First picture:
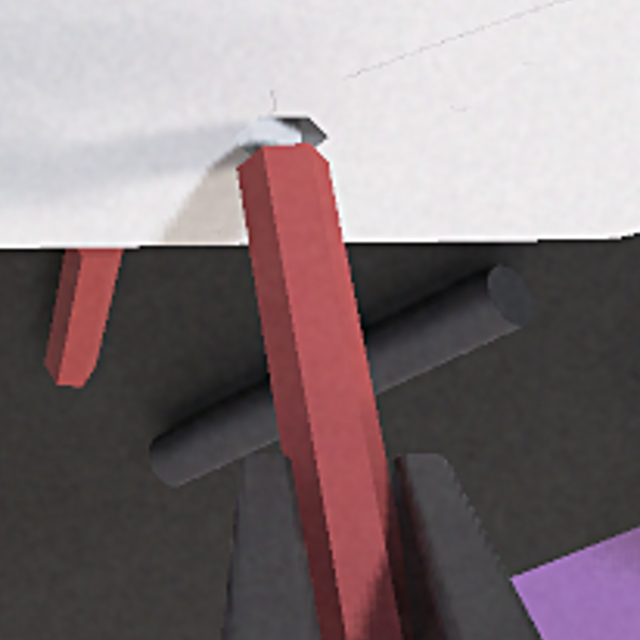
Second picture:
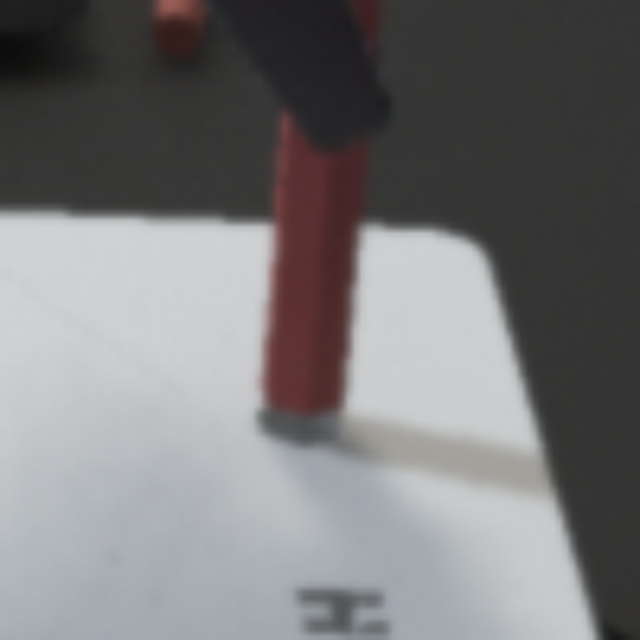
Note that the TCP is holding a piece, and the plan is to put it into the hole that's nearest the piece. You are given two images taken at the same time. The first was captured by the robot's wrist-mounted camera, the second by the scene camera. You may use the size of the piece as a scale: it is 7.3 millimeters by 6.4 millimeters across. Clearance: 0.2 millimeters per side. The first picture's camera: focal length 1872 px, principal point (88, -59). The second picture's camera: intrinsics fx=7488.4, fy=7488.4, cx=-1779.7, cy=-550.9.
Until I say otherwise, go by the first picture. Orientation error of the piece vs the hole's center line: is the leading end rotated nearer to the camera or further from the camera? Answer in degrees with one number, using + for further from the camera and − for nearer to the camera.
-1
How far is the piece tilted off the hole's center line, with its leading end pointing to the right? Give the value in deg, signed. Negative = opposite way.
-5
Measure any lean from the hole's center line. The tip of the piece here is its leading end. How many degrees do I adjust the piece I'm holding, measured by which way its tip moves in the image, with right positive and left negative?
5°
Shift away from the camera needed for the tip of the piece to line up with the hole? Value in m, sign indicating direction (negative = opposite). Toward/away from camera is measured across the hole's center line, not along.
0.0000
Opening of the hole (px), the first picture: (280, 138)
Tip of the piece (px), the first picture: (282, 164)
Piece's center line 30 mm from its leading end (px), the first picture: (349, 540)
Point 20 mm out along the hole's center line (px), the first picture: (297, 373)
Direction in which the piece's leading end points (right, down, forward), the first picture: [-0.09, -0.81, 0.58]
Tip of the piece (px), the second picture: (302, 398)
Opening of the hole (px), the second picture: (300, 424)
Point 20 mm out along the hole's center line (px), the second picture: (320, 204)
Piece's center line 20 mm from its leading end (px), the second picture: (322, 167)
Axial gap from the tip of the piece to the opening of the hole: 0.0024 m
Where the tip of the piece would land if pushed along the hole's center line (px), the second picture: (300, 424)
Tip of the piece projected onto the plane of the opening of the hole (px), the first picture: (280, 138)
